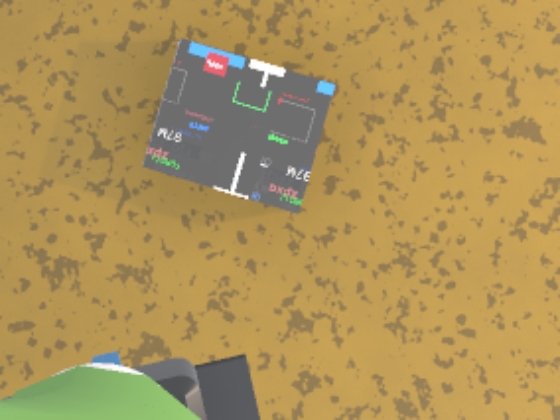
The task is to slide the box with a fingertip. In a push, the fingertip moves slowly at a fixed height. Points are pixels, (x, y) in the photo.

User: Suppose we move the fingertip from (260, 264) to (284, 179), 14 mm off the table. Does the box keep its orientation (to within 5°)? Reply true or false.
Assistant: false

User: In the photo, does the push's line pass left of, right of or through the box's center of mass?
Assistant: Right of it

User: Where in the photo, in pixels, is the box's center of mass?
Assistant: (237, 124)

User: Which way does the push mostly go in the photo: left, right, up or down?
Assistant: up
